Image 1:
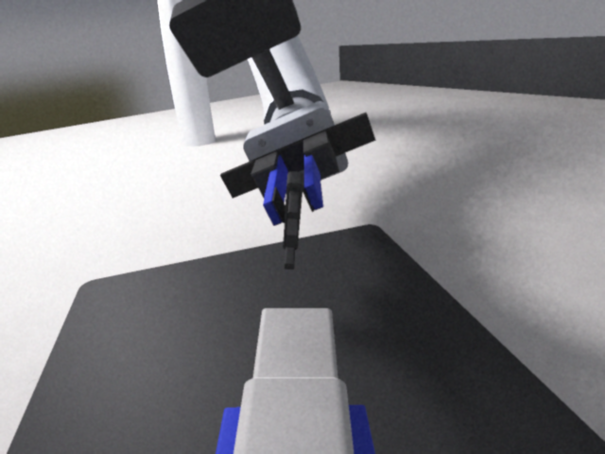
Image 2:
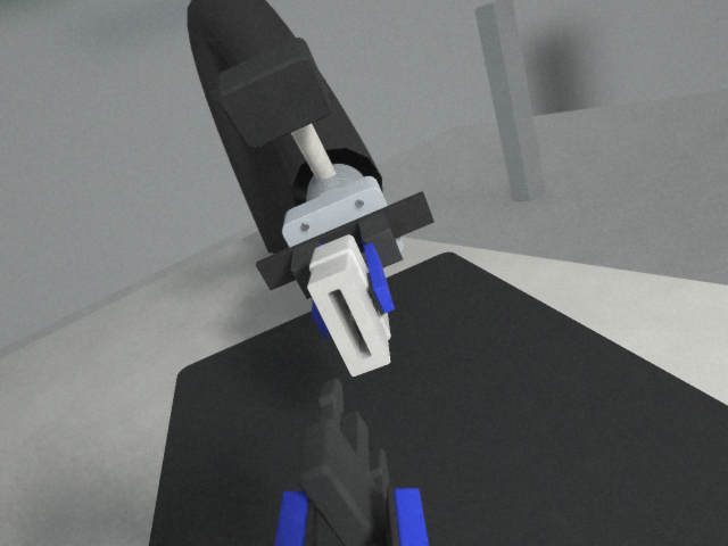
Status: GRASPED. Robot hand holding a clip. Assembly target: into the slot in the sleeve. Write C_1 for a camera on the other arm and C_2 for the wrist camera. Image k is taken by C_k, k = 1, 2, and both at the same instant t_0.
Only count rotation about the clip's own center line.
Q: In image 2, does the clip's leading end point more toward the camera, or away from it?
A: away

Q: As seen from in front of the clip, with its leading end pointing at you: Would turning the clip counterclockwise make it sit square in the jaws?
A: yes
